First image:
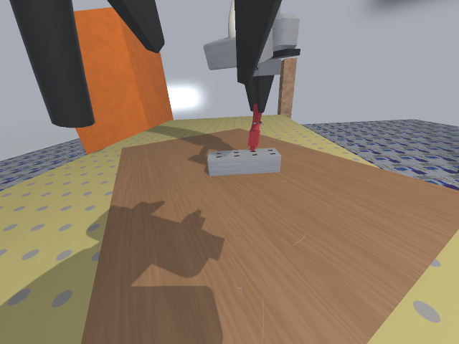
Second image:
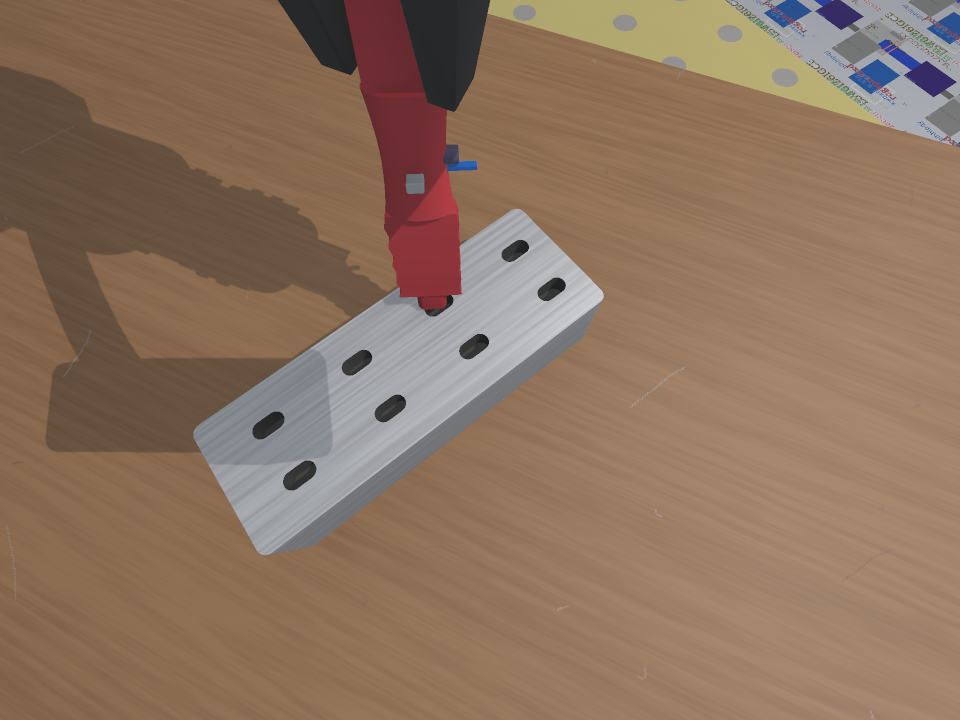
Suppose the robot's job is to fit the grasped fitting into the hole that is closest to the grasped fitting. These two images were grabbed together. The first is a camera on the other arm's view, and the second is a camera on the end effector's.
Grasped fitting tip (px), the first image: (252, 150)
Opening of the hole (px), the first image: (253, 151)
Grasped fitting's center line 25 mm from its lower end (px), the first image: (254, 135)
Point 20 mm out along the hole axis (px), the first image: (253, 139)
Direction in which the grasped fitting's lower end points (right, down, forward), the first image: [-0.10, 0.95, 0.31]
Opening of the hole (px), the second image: (439, 304)
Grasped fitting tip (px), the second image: (432, 304)
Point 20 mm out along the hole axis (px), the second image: (429, 267)
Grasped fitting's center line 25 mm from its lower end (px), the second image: (424, 236)
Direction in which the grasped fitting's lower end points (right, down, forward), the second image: [-0.01, 0.50, 0.87]
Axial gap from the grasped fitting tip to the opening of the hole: 1.7 mm
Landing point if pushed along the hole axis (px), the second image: (433, 306)
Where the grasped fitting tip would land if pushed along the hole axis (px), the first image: (252, 151)

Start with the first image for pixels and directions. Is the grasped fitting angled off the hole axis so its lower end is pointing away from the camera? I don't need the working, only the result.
No

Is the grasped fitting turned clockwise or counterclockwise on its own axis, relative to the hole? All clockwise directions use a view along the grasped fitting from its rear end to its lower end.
Clockwise

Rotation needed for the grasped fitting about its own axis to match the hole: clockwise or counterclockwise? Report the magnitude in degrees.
34° counterclockwise

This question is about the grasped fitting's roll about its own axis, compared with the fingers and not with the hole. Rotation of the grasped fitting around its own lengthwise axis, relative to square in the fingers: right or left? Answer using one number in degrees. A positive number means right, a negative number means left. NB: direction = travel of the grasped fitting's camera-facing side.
+27

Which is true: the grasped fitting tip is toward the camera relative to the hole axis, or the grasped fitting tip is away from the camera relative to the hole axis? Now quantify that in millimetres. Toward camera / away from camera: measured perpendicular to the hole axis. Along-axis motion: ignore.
0.2 mm away

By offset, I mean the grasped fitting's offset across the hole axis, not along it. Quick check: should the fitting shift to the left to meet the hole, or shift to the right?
It should shift to the right.

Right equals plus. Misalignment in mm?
-1.7 mm

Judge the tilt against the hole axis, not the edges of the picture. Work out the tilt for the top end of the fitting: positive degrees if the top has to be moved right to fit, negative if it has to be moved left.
-8°

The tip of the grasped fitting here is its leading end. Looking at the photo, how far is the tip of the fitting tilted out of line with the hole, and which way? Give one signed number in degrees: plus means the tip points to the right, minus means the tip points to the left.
-8°
